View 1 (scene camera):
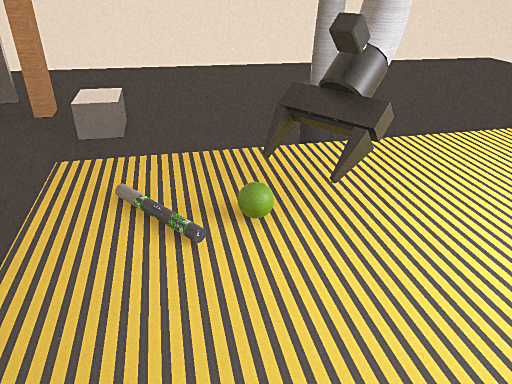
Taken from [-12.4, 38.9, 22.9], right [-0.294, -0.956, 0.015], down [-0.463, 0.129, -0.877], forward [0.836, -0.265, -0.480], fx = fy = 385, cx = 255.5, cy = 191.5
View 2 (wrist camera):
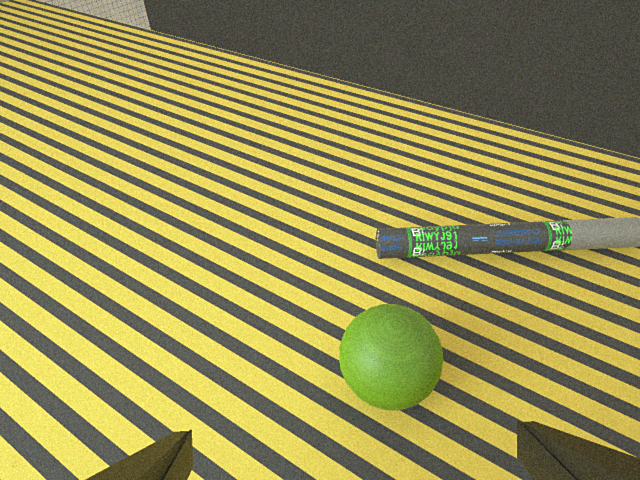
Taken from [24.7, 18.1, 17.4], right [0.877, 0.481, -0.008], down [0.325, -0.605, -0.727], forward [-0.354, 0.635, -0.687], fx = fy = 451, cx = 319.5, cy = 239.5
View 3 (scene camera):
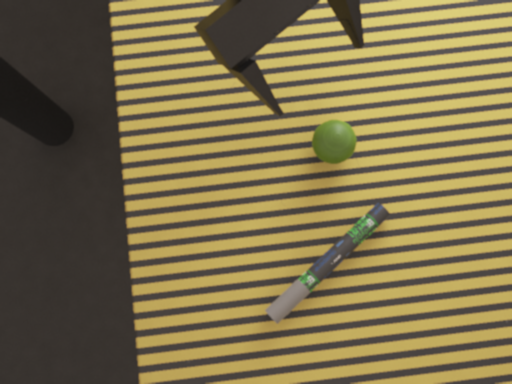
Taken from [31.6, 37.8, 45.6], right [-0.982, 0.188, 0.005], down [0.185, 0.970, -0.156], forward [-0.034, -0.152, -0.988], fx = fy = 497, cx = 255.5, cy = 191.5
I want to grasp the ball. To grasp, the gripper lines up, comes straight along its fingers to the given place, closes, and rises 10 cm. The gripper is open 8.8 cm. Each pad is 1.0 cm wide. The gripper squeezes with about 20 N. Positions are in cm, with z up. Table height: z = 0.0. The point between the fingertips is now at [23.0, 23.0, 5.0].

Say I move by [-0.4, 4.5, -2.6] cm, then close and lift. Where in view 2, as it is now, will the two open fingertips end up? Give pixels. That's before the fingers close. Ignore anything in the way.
[277, 362] and [509, 356]

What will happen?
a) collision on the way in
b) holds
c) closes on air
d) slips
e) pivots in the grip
b
